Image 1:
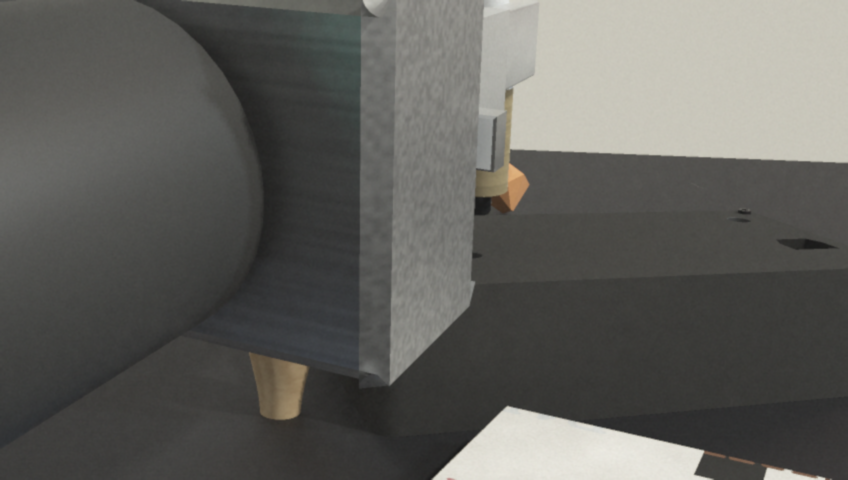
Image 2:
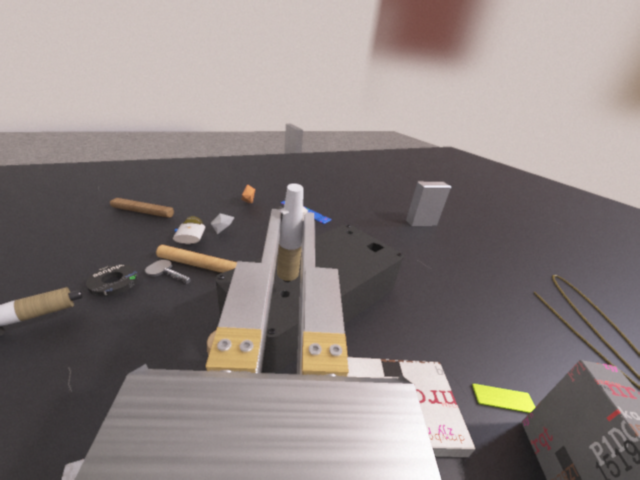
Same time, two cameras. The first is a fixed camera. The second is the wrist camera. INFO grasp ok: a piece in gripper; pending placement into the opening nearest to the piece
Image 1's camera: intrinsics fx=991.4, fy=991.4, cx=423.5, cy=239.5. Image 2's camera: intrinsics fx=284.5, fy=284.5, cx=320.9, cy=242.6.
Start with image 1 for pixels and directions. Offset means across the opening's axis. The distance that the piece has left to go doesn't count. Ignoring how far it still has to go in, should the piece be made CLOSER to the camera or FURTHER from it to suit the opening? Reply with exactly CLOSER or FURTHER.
CLOSER
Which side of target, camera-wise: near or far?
Far.
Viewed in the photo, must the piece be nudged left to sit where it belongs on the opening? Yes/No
Yes
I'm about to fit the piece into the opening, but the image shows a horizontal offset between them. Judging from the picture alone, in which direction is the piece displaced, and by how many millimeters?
Right, 2.1 mm.
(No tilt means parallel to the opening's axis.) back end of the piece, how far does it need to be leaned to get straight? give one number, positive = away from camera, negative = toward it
+6°
